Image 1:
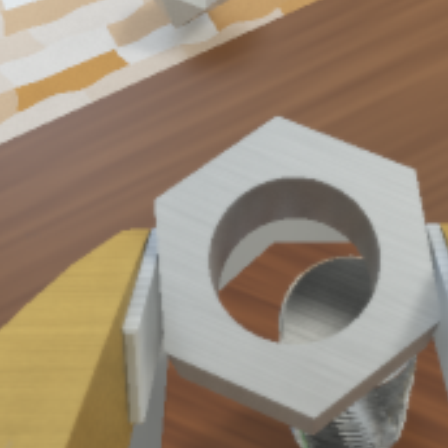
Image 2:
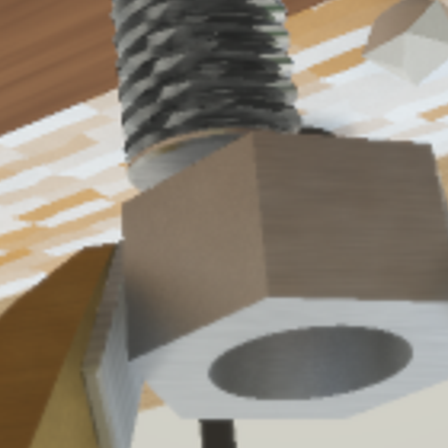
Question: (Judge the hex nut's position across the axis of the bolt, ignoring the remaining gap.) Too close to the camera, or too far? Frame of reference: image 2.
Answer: Too far.

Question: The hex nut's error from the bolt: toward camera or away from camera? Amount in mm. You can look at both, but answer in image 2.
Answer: Away from camera, 1.9 mm.

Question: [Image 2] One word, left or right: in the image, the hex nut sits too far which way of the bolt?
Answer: right

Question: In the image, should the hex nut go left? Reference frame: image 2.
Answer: Yes

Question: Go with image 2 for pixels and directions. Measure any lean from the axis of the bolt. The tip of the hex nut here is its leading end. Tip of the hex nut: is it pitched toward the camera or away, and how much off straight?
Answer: Away, 8°

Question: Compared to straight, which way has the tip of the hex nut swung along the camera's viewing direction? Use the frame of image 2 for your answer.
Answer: Away from the camera

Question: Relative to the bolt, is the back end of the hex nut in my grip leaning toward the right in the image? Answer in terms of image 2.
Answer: No

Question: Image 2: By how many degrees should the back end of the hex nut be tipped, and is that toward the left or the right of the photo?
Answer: 2°, toward the right.

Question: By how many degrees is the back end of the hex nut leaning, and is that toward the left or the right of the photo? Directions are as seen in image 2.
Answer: 2°, toward the left.
